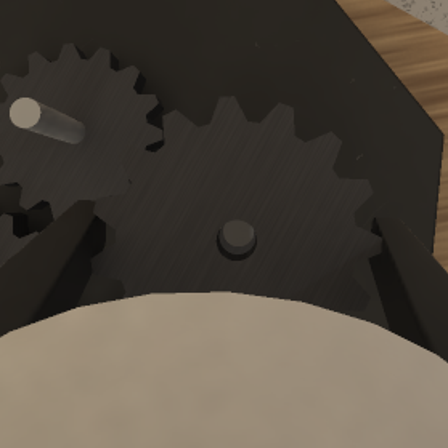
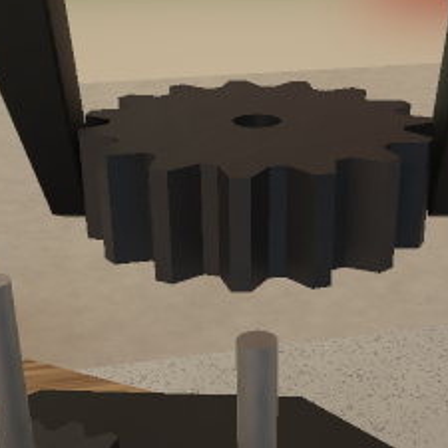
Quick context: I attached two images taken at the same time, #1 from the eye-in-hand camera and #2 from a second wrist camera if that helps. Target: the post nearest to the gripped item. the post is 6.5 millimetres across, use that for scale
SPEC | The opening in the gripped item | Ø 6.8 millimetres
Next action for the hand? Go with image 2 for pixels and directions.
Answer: It's lined up and straight, so push it straight on.
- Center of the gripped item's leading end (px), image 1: [237, 236]
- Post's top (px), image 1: [238, 231]
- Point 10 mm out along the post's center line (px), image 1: [238, 233]
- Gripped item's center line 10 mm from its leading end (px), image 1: [237, 239]
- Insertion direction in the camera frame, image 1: [-0.03, 0.08, 1.00]
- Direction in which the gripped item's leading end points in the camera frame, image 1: [-0.03, 0.07, 1.00]
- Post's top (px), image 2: [257, 340]
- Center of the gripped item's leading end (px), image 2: [256, 220]
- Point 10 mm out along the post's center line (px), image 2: [256, 281]
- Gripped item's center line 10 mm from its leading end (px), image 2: [256, 153]
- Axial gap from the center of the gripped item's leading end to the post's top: 20 mm
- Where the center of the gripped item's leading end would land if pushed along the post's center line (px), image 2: [257, 340]
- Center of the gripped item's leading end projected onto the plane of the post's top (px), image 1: [238, 231]
